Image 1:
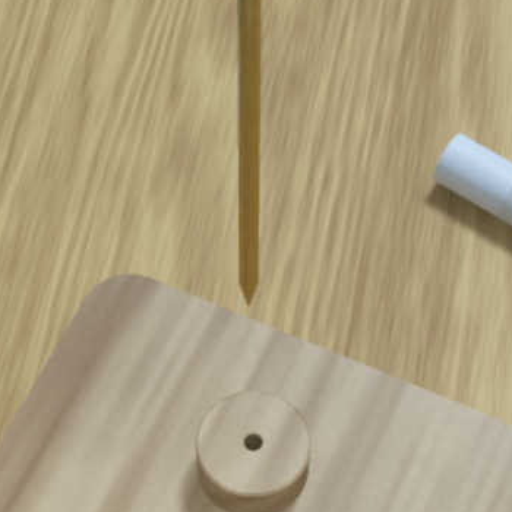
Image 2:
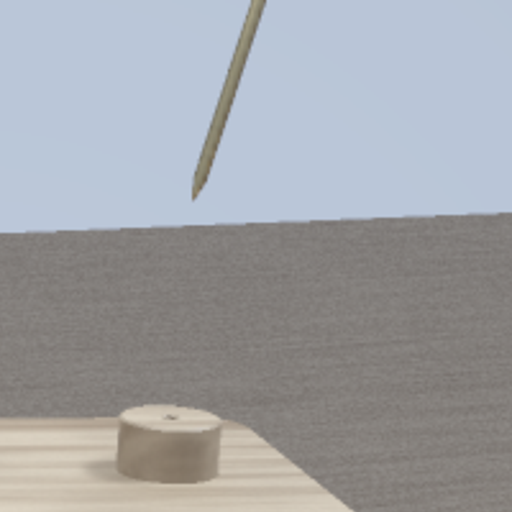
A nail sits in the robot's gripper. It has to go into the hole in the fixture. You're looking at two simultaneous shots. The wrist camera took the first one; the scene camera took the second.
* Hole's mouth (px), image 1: (253, 441)
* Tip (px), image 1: (248, 304)
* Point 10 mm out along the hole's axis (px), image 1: (253, 412)
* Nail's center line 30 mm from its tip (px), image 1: (249, 77)
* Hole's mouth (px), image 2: (170, 417)
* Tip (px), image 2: (193, 200)
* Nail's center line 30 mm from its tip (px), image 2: (252, 21)
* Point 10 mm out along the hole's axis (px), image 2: (174, 357)
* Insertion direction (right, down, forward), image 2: [-0.04, 0.95, 0.30]
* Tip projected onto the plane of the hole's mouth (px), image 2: (178, 414)
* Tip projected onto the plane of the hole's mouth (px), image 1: (248, 427)

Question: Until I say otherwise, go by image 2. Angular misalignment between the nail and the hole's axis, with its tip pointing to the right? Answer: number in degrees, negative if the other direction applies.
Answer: -14.5

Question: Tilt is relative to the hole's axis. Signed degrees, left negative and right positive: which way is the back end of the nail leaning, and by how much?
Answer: +14.5°

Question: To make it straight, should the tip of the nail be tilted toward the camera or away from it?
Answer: The tip should be tilted 13.1° away from the camera.

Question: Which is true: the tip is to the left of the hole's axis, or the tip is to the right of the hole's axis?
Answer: Right

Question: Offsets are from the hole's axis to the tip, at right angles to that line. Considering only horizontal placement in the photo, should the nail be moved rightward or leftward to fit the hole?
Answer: It should be moved leftward.

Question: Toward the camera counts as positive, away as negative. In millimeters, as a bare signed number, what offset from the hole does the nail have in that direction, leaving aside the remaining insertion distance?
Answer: -2.0

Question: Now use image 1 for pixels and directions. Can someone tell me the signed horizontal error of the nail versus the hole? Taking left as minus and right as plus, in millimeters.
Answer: -0.6 mm
